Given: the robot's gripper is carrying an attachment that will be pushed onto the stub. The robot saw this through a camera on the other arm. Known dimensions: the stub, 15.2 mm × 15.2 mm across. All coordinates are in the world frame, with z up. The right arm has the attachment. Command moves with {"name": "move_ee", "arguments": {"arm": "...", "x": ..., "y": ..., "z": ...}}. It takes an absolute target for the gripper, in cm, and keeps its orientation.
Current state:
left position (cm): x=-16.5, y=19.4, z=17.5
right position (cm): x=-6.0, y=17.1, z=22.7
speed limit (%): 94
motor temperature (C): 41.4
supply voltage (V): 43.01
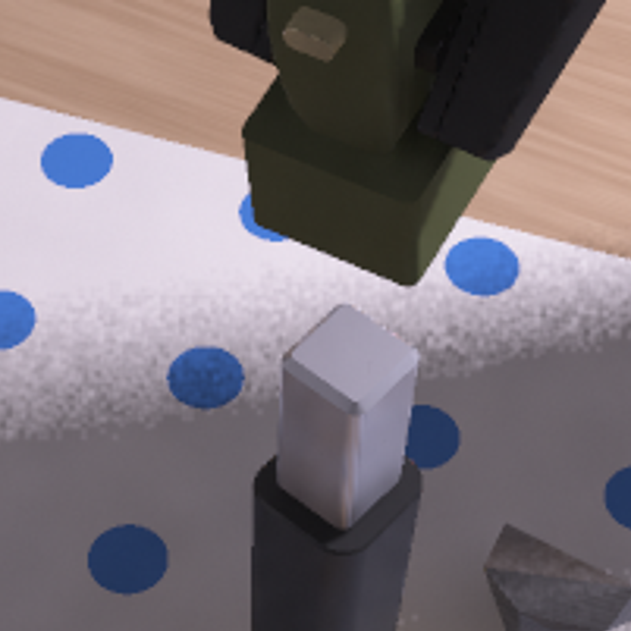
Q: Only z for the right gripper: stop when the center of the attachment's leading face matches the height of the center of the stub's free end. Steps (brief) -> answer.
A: Now at x=-6.0, y=17.1, z=22.7
Move by x=0.0, y=0.0, z=-3.0
x: -6.0 + 0.0 = -6.0
y: 17.1 + 0.0 = 17.1
z: 22.7 - 3.0 = 19.7
=> {"name": "move_ee", "arguments": {"arm": "right", "x": -6.0, "y": 17.1, "z": 19.7}}
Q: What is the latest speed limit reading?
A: 94%
